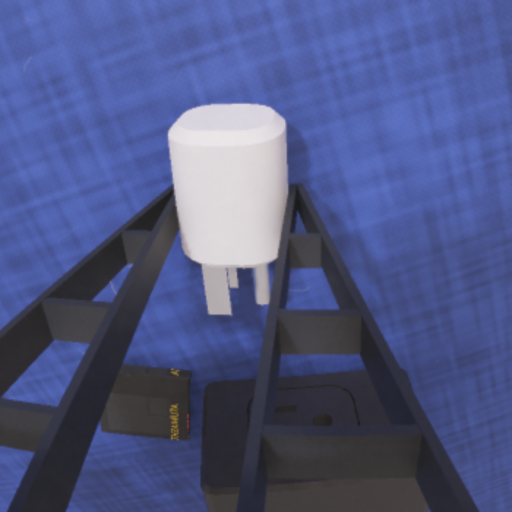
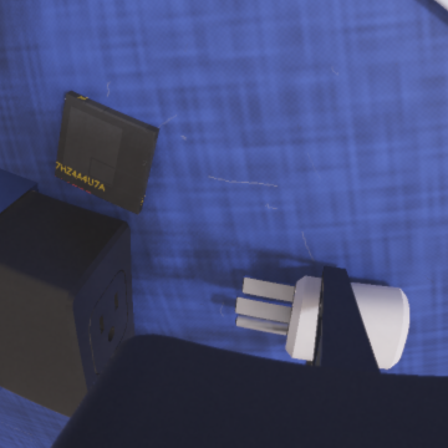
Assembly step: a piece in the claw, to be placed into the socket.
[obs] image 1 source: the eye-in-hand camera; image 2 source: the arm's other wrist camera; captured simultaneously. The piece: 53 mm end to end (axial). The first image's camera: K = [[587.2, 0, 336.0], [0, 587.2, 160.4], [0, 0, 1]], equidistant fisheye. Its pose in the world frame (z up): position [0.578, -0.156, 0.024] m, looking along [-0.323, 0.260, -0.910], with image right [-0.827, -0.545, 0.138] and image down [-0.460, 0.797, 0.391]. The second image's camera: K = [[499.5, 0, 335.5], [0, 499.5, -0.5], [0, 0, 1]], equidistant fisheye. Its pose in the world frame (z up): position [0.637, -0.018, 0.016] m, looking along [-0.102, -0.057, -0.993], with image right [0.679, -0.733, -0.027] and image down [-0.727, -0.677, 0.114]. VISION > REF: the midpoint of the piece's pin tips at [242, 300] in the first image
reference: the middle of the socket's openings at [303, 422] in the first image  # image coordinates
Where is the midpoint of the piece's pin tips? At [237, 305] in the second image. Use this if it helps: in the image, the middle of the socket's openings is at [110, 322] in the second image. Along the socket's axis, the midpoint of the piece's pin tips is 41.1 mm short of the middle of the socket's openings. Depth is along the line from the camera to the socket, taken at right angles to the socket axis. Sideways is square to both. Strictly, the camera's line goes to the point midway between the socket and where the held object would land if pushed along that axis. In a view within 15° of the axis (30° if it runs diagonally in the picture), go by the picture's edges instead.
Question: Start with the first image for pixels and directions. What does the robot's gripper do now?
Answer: Twist the piece 8° anticlockwise, as seen from its rear end. Shift the piece 15 mm to the right and 10 mm nearer to the camera. Then guide it straight in.
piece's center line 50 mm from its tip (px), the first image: [227, 130]
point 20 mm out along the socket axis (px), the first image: [301, 377]
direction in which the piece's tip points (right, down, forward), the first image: [0.00, 0.92, 0.40]
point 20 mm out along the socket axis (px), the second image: [166, 339]
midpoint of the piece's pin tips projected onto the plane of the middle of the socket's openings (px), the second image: [119, 274]
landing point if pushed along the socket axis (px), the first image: [254, 402]
